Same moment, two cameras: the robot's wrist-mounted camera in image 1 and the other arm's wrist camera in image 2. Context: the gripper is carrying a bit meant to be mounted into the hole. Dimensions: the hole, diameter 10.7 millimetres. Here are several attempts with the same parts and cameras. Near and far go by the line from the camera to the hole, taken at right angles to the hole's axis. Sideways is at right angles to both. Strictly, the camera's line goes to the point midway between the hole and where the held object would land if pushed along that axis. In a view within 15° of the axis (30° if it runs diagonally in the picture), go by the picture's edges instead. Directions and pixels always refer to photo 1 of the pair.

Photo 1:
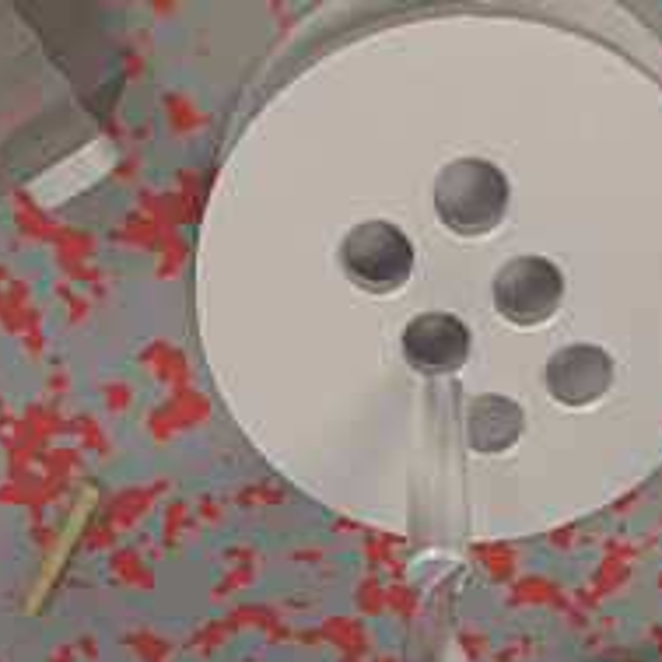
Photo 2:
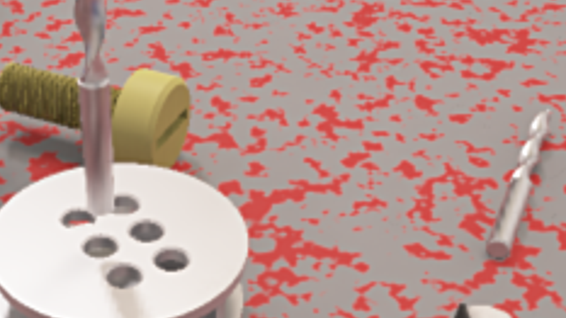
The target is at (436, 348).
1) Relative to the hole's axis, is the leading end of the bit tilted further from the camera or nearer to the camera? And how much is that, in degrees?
0 deg
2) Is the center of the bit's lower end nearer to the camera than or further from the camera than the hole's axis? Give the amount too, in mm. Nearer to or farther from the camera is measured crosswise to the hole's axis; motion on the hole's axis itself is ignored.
0.0 mm
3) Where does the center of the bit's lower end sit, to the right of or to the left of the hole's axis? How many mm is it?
0.7 mm right
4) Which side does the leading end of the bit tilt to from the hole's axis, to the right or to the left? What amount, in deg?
0 deg

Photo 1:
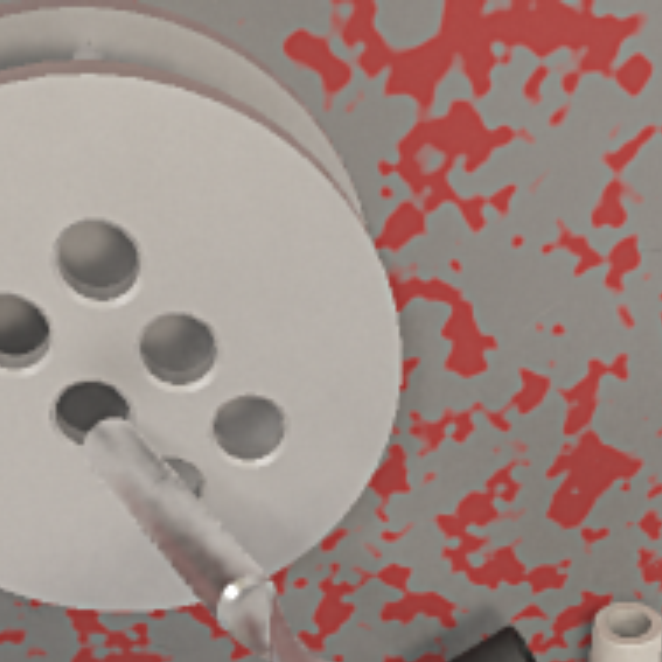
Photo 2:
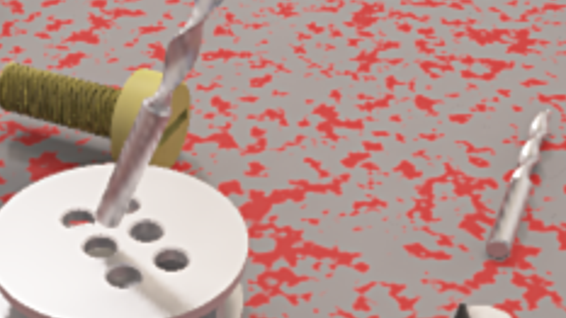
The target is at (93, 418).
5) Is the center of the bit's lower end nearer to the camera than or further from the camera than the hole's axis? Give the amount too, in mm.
1.4 mm nearer
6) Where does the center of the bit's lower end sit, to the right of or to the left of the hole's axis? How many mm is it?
1.9 mm right
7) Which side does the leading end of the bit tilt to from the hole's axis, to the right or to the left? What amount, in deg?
21 deg left

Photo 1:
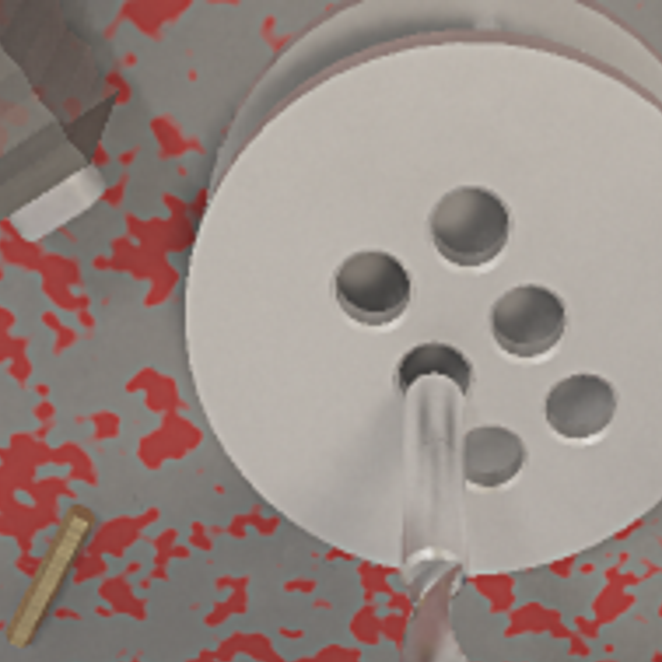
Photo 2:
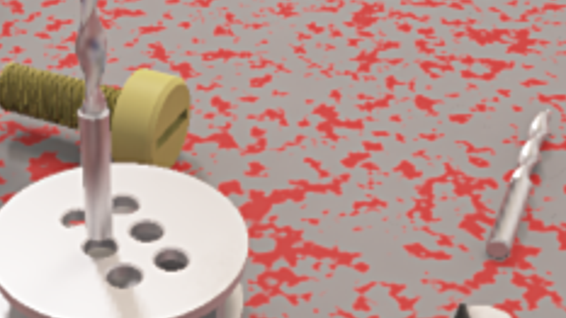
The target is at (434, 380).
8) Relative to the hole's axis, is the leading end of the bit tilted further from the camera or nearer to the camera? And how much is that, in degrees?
0 deg
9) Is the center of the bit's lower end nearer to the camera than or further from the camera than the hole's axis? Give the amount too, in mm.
0.0 mm
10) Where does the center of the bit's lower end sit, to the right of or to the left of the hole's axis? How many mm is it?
0.0 mm
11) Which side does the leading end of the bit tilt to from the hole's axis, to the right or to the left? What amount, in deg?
0 deg

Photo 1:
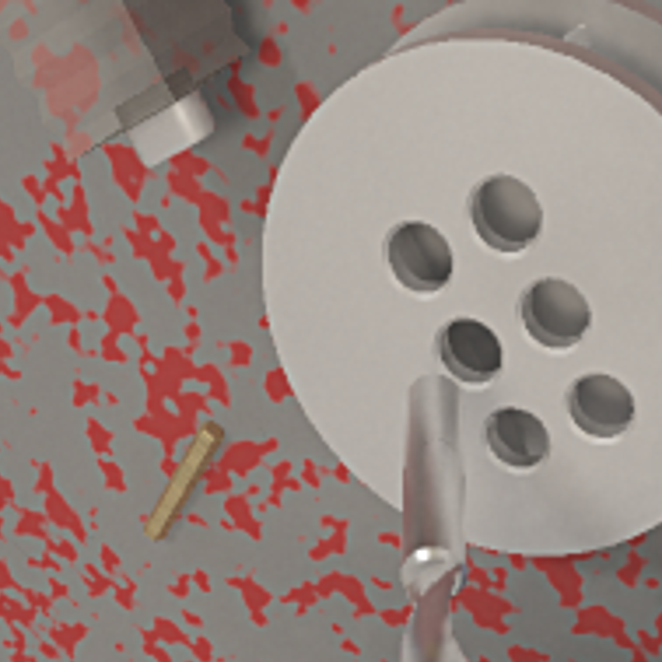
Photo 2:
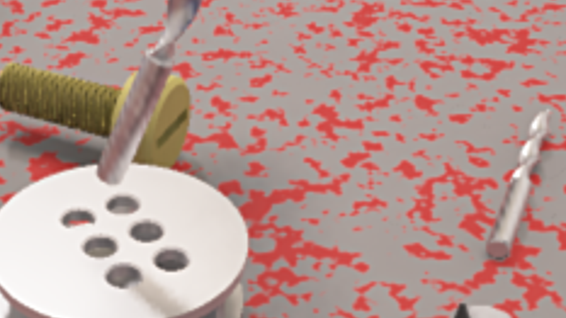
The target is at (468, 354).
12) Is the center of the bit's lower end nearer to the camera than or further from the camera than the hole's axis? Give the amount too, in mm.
5.3 mm nearer
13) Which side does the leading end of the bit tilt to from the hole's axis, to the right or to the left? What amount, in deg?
19 deg left

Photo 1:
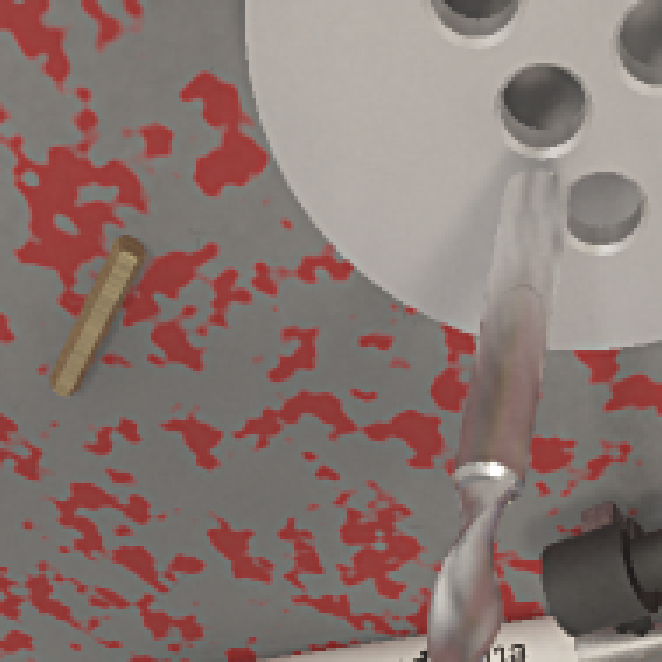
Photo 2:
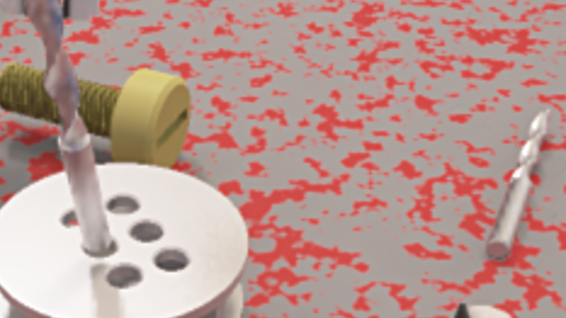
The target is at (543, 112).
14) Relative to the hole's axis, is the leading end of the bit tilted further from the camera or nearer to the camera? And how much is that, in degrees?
13 deg nearer
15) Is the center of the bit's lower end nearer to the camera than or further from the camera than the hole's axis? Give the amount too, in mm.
6.3 mm further
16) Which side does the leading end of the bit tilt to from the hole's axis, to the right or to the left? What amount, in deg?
5 deg right

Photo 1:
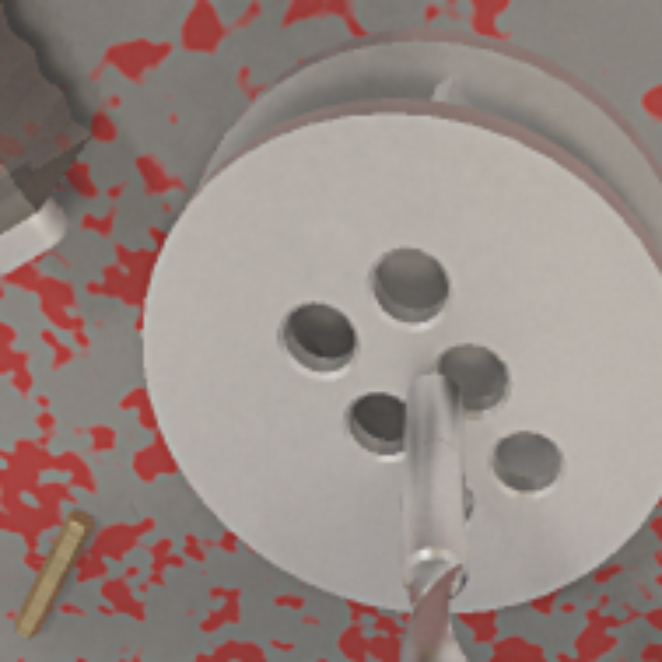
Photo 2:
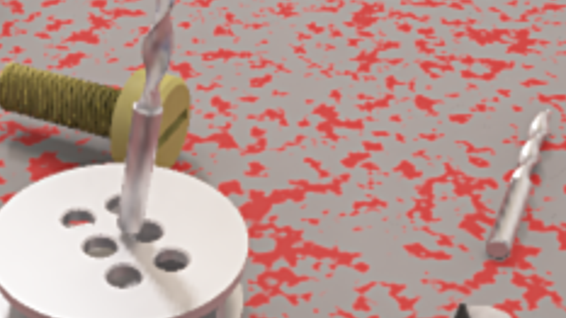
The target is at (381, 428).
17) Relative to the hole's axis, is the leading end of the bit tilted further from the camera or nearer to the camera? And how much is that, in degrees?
3 deg further
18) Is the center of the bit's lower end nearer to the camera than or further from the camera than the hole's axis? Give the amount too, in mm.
9.2 mm nearer
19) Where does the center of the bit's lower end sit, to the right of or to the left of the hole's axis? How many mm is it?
6.3 mm right
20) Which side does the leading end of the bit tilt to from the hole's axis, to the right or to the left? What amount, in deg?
7 deg left
